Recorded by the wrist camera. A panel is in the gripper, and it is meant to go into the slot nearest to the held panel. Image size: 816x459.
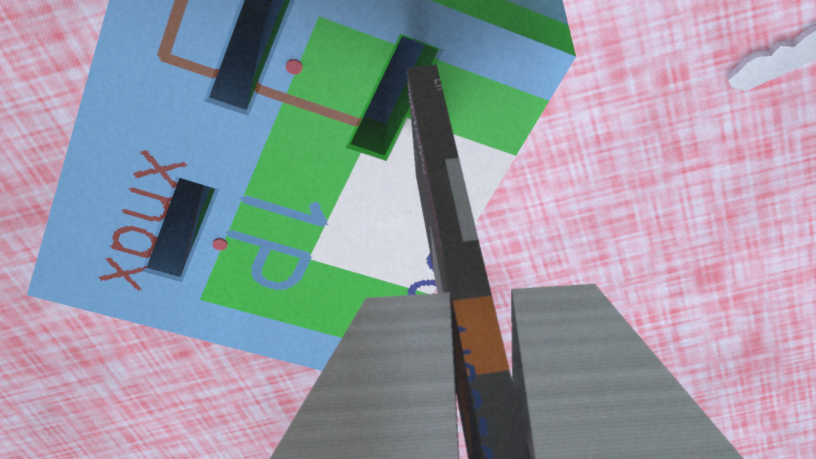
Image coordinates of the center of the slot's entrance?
[393, 100]
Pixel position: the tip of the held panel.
[425, 121]
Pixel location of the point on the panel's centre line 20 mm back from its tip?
[449, 233]
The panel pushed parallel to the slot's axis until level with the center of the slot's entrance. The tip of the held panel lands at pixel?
[424, 93]
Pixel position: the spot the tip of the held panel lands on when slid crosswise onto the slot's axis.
[392, 128]
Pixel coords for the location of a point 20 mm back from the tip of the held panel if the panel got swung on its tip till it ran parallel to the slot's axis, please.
[428, 232]
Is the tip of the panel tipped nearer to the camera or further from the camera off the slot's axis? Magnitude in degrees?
Nearer, 0.9 degrees
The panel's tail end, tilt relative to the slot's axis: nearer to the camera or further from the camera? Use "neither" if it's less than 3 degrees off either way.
neither
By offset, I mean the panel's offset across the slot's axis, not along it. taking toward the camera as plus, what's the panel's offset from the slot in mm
+1 mm
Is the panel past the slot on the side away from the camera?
No
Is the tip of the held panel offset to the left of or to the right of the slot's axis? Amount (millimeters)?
Right, 4 mm
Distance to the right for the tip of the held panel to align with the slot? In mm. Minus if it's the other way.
-4
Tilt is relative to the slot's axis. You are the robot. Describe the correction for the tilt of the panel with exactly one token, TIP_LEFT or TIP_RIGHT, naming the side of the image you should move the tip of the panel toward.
TIP_RIGHT
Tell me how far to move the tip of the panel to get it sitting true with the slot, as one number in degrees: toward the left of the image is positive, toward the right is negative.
-6.1°
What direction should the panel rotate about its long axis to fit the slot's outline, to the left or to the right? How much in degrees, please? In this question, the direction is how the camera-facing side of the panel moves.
Right, 26.8 degrees
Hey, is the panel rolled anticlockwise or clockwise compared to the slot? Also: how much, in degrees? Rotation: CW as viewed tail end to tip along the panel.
Anticlockwise, 26.8 degrees
